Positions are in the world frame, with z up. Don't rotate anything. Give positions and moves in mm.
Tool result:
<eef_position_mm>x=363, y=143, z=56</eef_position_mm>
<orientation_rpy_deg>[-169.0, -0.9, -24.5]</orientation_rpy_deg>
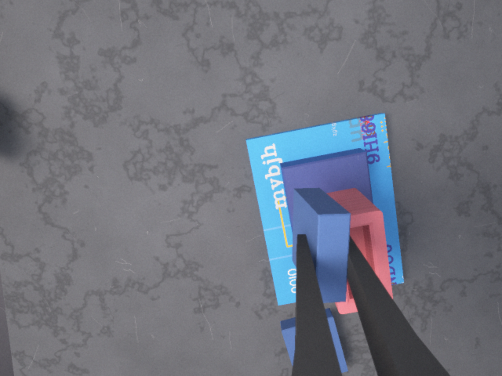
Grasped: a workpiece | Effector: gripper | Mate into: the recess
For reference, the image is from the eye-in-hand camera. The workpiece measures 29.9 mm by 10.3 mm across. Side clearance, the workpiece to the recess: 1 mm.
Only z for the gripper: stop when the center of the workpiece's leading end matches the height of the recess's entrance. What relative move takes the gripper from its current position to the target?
x=0, y=0, z=-2
